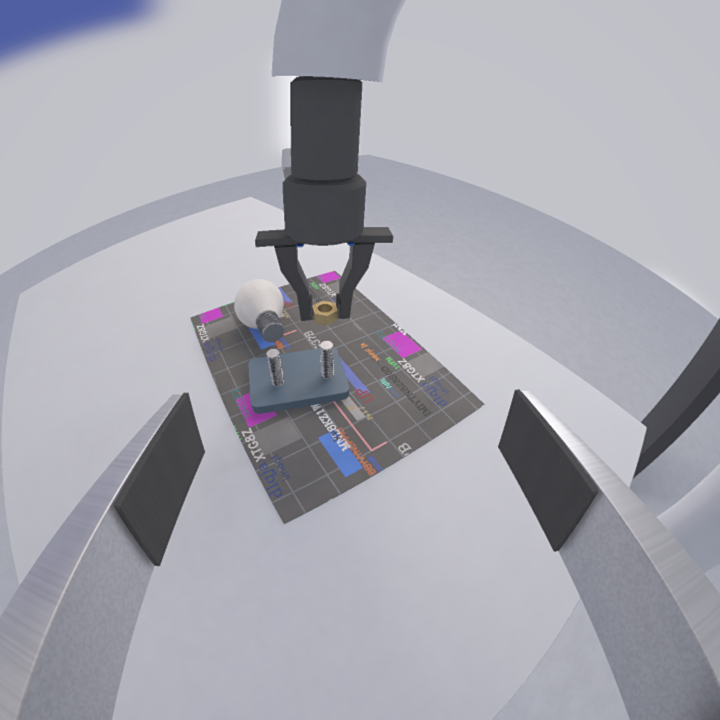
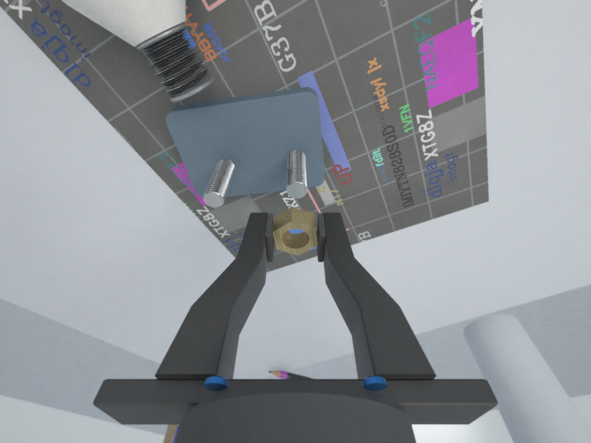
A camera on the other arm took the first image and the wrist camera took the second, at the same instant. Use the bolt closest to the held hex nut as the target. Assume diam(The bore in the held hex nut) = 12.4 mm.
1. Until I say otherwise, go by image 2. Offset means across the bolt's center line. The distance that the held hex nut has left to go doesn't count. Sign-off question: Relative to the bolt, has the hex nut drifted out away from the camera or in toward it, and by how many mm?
In toward the camera, 1.1 mm
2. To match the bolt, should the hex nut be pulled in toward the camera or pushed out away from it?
Pushed out
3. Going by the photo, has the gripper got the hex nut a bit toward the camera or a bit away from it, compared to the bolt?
A bit toward the camera, 1.1 mm.
